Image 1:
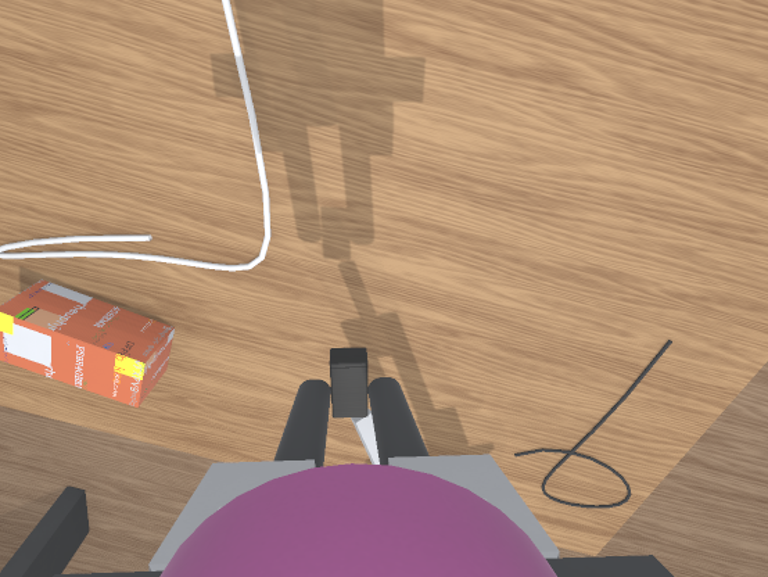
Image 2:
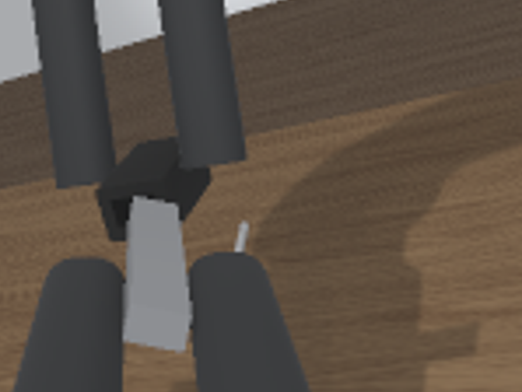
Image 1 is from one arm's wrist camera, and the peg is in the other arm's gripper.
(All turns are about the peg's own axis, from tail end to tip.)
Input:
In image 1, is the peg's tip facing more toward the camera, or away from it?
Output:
Toward
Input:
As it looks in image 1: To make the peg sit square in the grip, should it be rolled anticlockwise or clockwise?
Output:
Clockwise
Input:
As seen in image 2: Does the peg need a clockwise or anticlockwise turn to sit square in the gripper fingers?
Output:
Anticlockwise
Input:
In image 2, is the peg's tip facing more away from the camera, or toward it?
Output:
Away
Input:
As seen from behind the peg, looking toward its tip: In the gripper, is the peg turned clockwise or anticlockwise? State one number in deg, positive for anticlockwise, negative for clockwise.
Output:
-13
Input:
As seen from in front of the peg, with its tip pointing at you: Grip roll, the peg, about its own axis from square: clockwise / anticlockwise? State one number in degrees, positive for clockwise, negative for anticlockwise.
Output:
-13
